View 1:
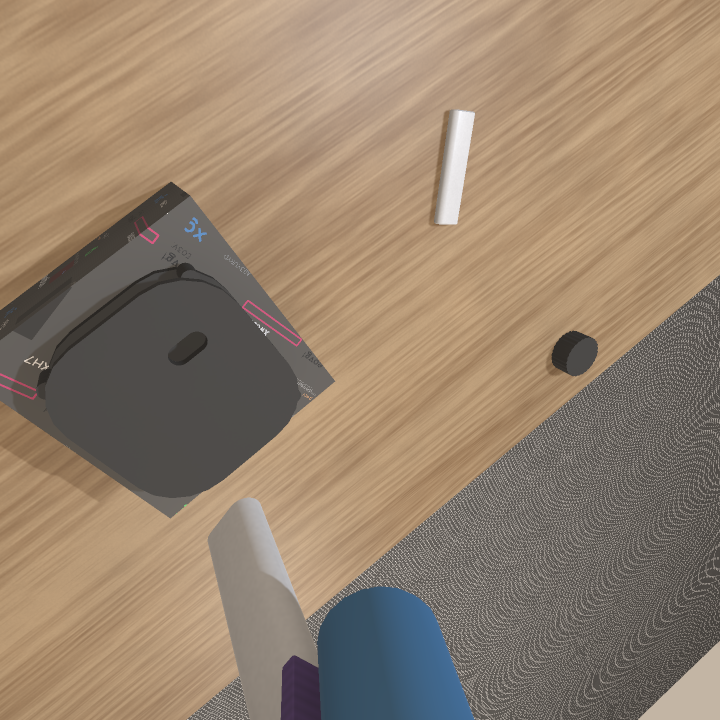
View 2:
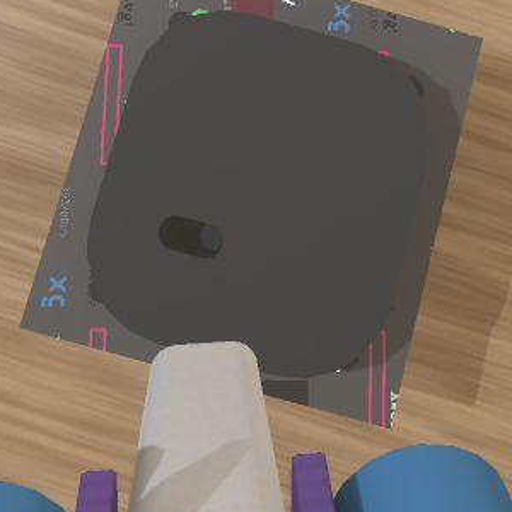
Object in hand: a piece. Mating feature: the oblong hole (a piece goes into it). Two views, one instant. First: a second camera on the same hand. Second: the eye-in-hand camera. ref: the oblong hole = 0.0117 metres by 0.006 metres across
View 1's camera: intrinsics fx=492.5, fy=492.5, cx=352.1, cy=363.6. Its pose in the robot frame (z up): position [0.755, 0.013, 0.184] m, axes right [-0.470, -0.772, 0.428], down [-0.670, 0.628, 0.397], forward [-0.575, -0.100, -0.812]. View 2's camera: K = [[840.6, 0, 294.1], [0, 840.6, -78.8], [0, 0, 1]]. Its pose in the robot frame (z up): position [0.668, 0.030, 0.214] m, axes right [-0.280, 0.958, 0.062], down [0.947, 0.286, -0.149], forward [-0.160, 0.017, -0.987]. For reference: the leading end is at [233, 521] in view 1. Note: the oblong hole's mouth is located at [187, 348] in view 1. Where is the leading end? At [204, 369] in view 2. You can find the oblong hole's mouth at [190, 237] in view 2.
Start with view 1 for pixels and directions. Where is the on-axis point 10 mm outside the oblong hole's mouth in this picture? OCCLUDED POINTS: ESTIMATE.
[194, 363]
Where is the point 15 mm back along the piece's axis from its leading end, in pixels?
[256, 596]
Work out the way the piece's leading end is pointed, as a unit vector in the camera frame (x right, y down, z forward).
[-0.41, -0.44, 0.80]
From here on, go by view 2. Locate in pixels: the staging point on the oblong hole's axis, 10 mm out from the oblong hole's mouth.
[187, 250]
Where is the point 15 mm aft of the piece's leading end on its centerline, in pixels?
[204, 431]
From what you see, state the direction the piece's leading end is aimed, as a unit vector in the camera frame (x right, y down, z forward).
[-0.11, 0.16, 0.98]
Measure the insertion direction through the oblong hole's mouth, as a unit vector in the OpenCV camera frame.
[-0.06, 0.15, 0.99]
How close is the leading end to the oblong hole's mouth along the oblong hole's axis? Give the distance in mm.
65 mm
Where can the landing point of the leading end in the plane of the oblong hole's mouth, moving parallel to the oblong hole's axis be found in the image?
[220, 233]
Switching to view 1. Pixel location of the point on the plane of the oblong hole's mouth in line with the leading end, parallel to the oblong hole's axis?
[178, 364]
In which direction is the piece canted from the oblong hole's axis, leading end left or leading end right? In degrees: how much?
2° right
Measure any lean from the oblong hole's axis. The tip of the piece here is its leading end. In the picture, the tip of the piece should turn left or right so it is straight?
left
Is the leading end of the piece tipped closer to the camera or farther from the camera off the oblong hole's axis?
closer
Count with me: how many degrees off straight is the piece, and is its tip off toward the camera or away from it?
2 degrees, toward the camera.
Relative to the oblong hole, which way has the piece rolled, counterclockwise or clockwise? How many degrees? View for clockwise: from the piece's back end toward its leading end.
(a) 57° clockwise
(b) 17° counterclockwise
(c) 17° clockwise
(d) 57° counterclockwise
b
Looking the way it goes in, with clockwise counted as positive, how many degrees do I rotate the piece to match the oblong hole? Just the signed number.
+17
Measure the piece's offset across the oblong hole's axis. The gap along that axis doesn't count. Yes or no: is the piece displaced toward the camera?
No
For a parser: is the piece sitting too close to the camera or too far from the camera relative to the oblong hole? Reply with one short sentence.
It is too far from the camera.
